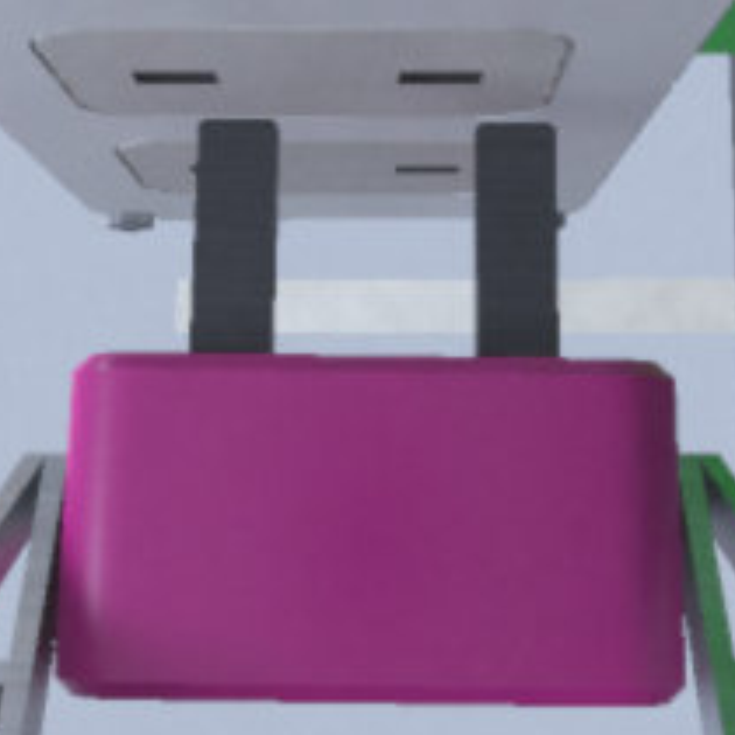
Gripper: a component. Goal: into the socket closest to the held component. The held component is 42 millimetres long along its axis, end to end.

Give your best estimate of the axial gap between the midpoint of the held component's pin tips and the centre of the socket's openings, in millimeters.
4.7
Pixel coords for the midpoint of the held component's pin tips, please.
(377, 124)
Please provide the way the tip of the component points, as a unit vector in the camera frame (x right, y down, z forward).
[0.01, -0.96, 0.30]
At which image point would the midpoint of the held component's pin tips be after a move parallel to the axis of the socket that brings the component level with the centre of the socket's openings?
(377, 67)
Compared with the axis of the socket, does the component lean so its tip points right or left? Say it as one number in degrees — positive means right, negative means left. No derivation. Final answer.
1
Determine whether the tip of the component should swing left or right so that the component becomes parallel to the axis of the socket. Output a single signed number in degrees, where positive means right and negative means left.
-1
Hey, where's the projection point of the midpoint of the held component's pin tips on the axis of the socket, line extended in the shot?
(307, 133)
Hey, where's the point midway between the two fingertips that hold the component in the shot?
(371, 476)
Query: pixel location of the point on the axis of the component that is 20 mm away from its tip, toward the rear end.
(373, 379)
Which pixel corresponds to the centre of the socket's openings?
(307, 77)
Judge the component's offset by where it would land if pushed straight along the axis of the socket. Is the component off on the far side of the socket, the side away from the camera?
No
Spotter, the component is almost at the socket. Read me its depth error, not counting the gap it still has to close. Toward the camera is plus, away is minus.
+4.0 mm
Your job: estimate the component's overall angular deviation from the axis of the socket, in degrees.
1
